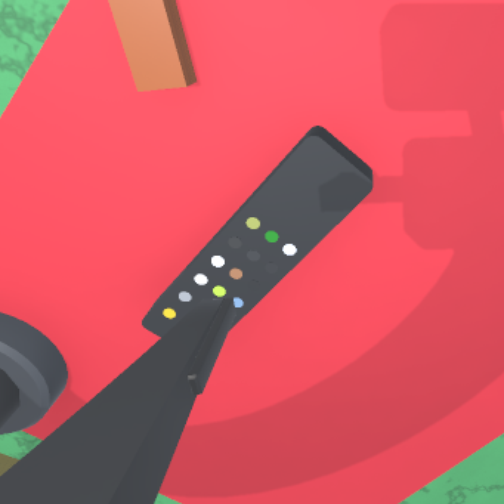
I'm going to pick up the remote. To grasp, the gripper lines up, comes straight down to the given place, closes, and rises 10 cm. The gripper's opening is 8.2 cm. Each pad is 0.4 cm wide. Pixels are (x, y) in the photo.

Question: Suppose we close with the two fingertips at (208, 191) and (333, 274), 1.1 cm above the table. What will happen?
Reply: It's held firmly, and lifts cleanly.
